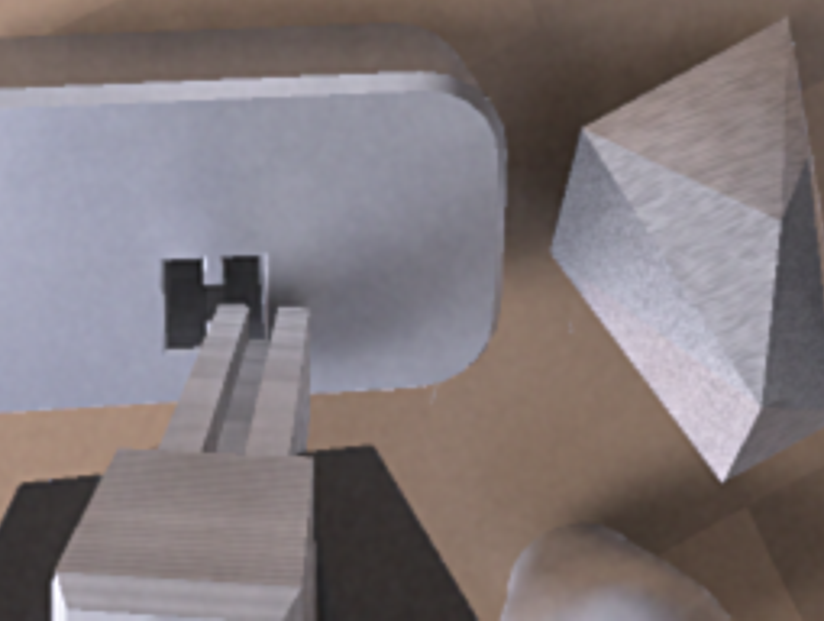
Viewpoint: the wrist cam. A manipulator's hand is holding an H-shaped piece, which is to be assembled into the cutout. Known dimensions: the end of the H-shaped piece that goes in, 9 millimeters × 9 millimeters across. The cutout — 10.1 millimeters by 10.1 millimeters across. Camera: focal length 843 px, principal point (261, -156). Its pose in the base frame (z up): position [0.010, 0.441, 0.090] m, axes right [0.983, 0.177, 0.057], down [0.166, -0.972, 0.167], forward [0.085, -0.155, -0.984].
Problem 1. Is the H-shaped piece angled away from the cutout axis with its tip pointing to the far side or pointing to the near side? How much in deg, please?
far side, 20°

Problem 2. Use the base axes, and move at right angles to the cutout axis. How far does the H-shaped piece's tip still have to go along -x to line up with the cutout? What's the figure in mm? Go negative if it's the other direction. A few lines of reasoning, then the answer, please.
Move right ≈ -4.7 mm, along [0.98, 0.21, 0.00]
Move to the far side ≈ -4.2 mm, along [0.21, -0.98, 0.00]
x: -4.7 × 0.98 + -4.2 × 0.21 = -5.5 mm
So: +5.5

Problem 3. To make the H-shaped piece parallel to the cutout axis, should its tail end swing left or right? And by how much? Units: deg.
right, 8°

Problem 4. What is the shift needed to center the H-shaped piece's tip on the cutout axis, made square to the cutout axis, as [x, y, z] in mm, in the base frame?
[-5.4, 3.1, 0.0]

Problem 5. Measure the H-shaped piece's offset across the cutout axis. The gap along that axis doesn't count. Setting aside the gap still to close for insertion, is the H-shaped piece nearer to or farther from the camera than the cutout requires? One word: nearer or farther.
farther

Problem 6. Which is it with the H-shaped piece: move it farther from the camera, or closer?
Move it closer to the camera, 4.2 mm.

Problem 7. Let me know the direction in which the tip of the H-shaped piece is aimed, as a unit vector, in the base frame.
[0.21, -0.30, -0.93]
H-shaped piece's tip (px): (264, 355)
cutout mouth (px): (214, 304)
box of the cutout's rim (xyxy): [162, 257, 265, 351]
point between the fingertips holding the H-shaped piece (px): (201, 499)
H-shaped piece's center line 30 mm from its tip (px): (216, 554)
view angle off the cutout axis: 38°
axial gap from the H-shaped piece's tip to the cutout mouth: 2.2 mm
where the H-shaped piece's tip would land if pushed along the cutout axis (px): (262, 338)
